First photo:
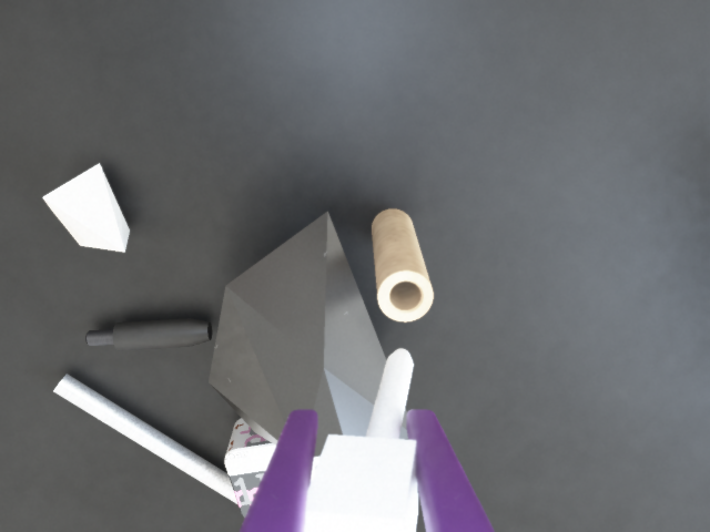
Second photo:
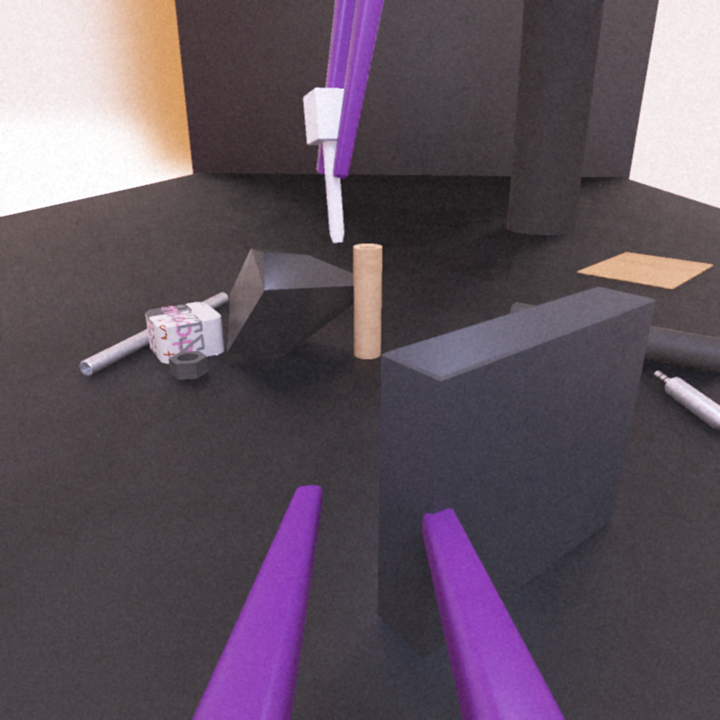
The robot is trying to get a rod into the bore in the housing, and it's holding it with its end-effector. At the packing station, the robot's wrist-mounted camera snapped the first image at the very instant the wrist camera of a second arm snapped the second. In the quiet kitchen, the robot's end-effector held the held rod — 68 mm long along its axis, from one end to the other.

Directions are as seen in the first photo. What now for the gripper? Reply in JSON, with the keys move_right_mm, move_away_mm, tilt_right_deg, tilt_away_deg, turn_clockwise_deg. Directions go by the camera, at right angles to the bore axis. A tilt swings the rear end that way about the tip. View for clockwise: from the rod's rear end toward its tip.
{"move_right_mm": 3.5, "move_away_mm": -15.1, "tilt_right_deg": 11, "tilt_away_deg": 2, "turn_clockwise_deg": 0}
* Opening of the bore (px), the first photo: (405, 296)
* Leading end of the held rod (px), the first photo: (401, 356)
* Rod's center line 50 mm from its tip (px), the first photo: (371, 484)
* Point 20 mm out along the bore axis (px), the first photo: (412, 332)
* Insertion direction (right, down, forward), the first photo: [0.00, -0.37, 0.93]
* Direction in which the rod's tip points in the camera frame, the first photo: [0.19, -0.37, 0.91]
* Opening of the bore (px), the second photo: (367, 246)
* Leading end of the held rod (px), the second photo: (337, 242)
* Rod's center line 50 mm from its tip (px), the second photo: (329, 133)
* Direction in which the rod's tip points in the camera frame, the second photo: [0.07, 0.97, 0.21]
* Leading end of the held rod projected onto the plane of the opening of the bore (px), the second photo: (337, 248)
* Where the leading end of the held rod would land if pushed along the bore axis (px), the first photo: (400, 350)
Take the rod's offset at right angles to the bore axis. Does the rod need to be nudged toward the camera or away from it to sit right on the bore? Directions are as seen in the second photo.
Away from it
